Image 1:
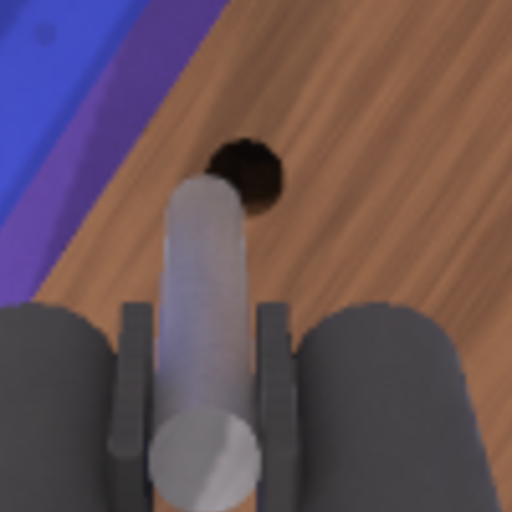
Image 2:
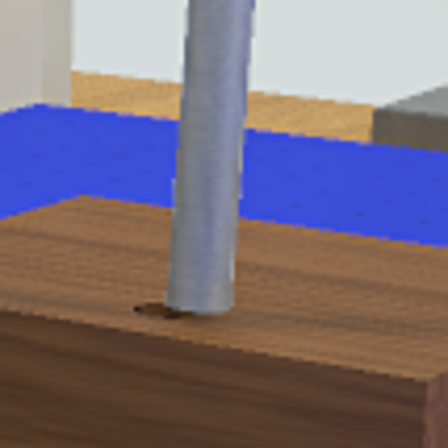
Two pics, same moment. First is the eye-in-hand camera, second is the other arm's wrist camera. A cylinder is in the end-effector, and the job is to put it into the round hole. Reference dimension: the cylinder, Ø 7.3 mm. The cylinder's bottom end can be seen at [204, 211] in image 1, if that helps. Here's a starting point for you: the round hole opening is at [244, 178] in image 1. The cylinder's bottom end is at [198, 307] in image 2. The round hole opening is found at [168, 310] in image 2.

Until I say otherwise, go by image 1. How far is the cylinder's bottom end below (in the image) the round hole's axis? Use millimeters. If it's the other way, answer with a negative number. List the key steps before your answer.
Leading end at [204, 211], round hole at [244, 178]
Gap along the axis ≈ 1.4 mm
Pushed straight in, it lands at [205, 209]
Its miss has a component of 31.0 px down in the image
Scale that way ≈ 10.06 px/mm
Offset = 31.0 / 10.06 = 3.1 mm
So: 3.1
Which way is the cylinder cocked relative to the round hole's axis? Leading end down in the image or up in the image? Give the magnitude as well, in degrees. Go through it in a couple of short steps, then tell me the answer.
Leading end at [204, 211]
50 mm back along its center line: [204, 374]
If it were straight, that would be at [154, 345]
The difference has a component of 28.4 px down in the image
At about 13.27 px/mm, that's 28.4 / 13.27 = 2.1 mm
Its tail end leans asin(2.1 / 50) = 2° that way, so its leading end points up in the image
So: 2° up
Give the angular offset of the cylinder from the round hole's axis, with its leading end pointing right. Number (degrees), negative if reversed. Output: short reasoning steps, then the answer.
Leading end at [204, 211]
50 mm back along its center line: [204, 374]
If it were straight, that would be at [154, 345]
The difference has a component of 49.7 px right
At about 13.61 px/mm, that's 49.7 / 13.61 = 3.7 mm
Its tail end leans asin(3.7 / 50) = 4° that way, so its leading end points left
So: -4
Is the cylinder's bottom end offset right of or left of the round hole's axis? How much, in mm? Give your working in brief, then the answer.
Leading end at [204, 211], round hole at [244, 178]
Gap along the axis ≈ 1.4 mm
Pushed straight in, it lands at [205, 209]
Its miss has a component of 39.1 px left
Scale that way ≈ 10.21 px/mm
Offset = 39.1 / 10.21 = 3.8 mm
So: 3.8 mm left
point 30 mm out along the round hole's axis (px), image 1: [225, 243]
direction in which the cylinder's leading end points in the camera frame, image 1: [0.00, -0.19, 0.98]
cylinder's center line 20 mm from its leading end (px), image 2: [211, 129]
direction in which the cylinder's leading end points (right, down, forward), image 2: [-0.08, 0.98, 0.18]
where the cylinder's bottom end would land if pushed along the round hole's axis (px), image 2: [197, 318]
